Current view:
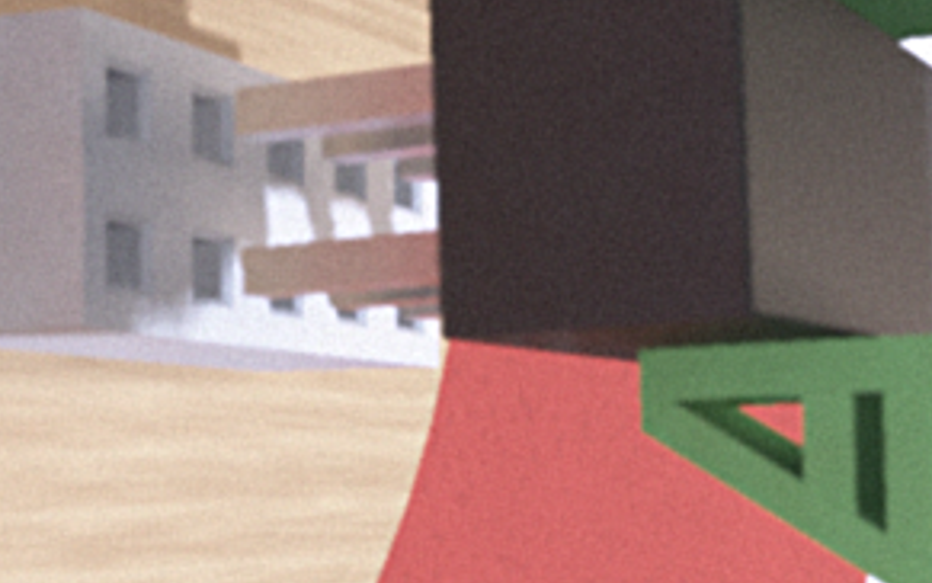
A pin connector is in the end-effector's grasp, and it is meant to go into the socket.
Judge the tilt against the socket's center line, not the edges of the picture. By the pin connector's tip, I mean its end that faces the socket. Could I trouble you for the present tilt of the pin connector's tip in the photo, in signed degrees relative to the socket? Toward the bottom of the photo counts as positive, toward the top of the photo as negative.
+2°

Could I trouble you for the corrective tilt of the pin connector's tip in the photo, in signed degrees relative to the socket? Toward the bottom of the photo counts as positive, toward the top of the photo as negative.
-2°

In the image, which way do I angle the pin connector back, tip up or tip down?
Tip up

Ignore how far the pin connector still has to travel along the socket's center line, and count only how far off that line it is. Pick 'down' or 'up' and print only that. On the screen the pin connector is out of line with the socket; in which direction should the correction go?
up

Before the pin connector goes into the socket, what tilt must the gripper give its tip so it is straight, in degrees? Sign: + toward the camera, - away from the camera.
+2°

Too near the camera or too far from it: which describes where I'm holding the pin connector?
Too near the camera.
